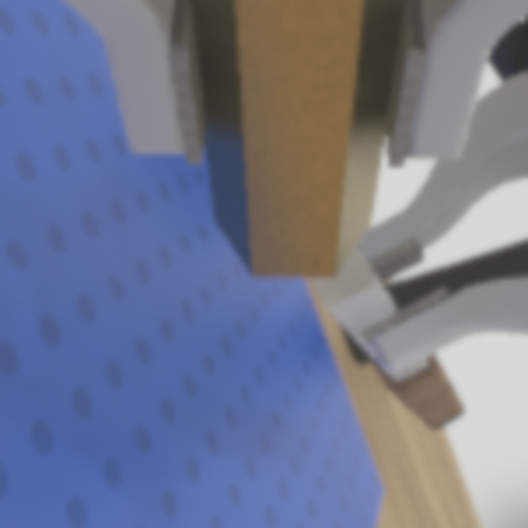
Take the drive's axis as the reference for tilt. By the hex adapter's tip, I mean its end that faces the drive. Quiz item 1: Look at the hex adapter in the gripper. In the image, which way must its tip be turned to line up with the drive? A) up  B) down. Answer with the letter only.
A
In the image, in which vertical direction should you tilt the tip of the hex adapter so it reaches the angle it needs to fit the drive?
Up
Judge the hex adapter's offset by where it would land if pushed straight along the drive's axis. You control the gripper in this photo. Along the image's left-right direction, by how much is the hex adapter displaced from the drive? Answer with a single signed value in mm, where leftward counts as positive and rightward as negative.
+1.4 mm
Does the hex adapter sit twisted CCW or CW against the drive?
It sits twisted 7° CCW.
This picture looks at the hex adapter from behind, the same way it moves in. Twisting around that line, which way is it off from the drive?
Counterclockwise.
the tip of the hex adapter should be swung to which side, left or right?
right
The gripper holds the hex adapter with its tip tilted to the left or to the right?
The tip is tilted to the left.
